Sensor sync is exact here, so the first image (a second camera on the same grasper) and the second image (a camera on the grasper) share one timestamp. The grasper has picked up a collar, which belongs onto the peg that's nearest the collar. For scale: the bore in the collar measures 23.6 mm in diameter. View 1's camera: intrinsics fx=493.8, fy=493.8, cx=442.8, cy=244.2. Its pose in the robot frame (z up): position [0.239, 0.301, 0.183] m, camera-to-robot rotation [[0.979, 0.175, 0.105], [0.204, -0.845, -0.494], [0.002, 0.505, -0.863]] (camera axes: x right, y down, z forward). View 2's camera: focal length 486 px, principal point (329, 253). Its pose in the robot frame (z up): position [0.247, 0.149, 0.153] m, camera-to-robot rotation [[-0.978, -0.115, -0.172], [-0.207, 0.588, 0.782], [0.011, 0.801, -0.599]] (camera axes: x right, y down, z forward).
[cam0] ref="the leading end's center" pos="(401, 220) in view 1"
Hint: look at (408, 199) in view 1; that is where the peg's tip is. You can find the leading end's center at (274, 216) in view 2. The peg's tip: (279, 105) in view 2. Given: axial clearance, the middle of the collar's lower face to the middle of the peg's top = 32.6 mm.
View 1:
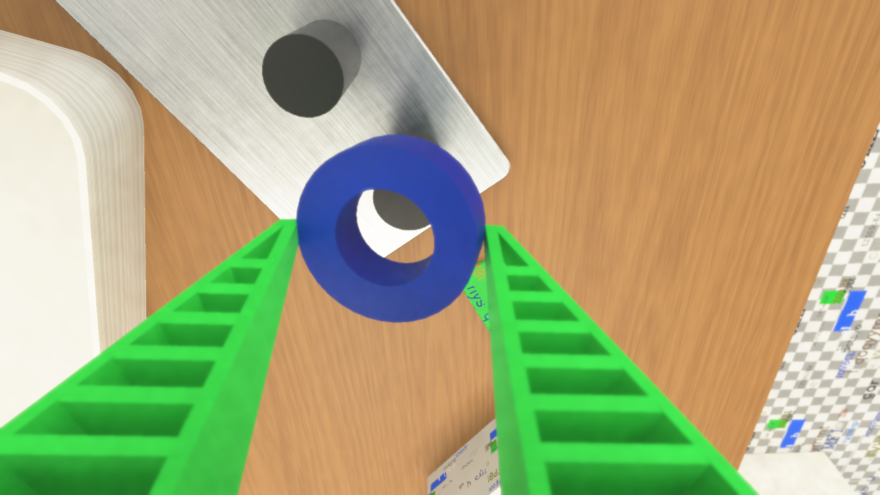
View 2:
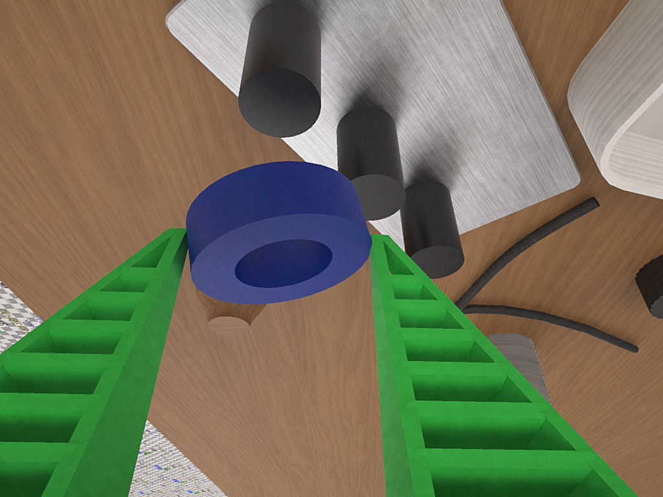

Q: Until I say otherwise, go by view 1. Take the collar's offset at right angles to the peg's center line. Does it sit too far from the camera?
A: No.
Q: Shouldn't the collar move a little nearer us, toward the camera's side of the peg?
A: No
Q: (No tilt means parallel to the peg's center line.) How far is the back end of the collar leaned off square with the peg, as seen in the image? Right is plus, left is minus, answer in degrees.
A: -13°
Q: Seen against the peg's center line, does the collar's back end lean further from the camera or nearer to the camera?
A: Nearer
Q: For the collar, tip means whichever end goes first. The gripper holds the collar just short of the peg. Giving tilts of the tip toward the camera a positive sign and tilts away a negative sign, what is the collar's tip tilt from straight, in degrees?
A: -7°
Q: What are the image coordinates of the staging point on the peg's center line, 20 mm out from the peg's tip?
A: (404, 229)
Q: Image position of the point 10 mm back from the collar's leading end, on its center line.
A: (389, 233)
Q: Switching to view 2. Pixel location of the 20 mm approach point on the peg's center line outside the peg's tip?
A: (275, 154)
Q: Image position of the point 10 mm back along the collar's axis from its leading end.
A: (281, 250)
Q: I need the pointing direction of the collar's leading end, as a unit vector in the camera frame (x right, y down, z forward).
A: [-0.22, -0.86, 0.46]
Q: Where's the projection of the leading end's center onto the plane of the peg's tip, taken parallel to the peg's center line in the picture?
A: (280, 132)
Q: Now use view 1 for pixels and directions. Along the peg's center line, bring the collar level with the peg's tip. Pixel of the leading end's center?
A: (408, 171)
